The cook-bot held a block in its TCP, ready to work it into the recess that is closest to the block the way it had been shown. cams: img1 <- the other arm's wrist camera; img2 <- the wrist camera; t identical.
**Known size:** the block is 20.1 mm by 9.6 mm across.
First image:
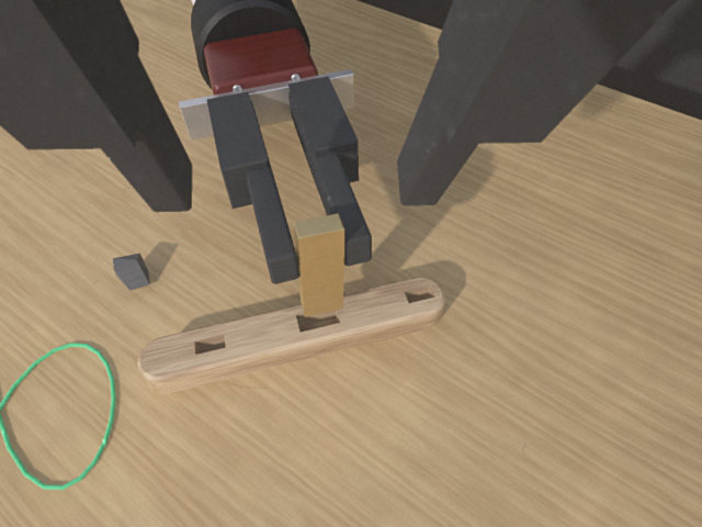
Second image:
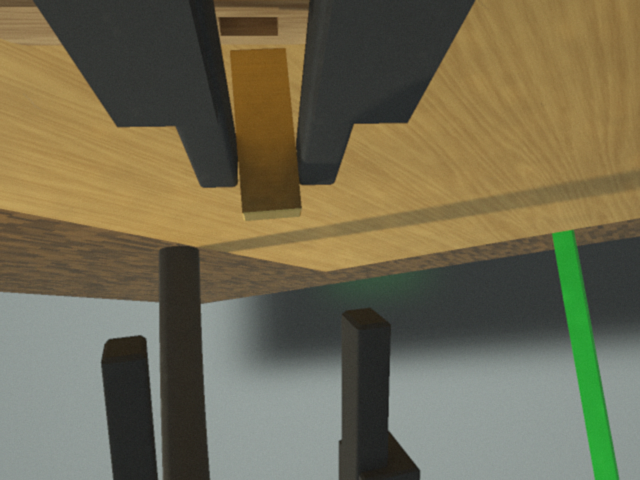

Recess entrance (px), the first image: [317, 318]
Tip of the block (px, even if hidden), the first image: [321, 305]
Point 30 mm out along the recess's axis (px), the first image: [314, 285]
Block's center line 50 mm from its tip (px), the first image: [319, 242]
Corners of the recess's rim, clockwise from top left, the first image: [295, 314], [335, 305], [340, 322], [300, 332]
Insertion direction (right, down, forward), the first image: [0.02, 0.62, 0.79]
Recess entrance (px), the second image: [249, 26]
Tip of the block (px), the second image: [258, 55]
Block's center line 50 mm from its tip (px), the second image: [269, 183]
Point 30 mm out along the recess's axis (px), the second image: [252, 100]
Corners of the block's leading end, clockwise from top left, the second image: [231, 50], [284, 47], [283, 60], [233, 62]
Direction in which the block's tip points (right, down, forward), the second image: [-0.10, -0.97, 0.21]
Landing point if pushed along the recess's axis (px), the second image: [256, 27]
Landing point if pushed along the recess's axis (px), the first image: [323, 318]
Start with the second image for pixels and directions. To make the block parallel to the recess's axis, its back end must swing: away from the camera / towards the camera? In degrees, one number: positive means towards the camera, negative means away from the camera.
1
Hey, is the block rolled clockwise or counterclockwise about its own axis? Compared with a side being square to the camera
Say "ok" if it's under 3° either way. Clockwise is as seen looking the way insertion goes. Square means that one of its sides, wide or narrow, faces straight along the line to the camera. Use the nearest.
ok
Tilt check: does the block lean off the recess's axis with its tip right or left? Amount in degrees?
Left, 2°
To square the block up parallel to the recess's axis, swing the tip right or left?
Right
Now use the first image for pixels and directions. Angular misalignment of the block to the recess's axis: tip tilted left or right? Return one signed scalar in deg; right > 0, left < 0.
-2
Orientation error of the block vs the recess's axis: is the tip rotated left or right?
Left
